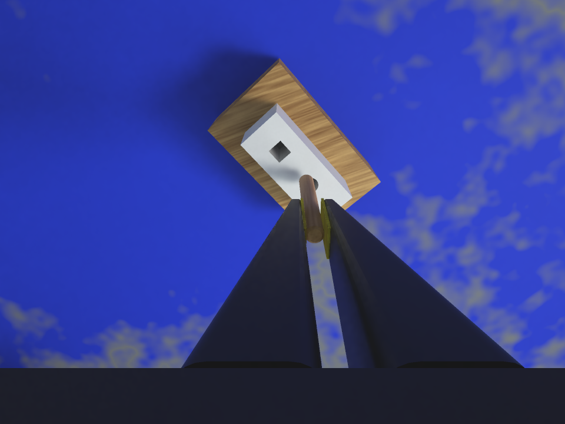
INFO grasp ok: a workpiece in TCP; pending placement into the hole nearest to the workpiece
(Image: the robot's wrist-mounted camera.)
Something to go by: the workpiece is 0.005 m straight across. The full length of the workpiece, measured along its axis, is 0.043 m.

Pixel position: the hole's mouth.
(310, 185)

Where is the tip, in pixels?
(306, 180)

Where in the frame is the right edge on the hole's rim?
(318, 183)

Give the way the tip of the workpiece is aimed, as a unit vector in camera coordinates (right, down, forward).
[0.00, -0.39, 0.92]

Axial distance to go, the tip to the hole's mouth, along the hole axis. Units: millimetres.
3.5 mm

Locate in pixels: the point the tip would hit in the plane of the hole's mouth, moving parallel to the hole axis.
(305, 177)

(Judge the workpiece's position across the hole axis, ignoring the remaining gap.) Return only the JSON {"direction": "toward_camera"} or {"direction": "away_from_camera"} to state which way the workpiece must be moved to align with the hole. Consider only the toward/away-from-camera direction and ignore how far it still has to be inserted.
{"direction": "away_from_camera"}
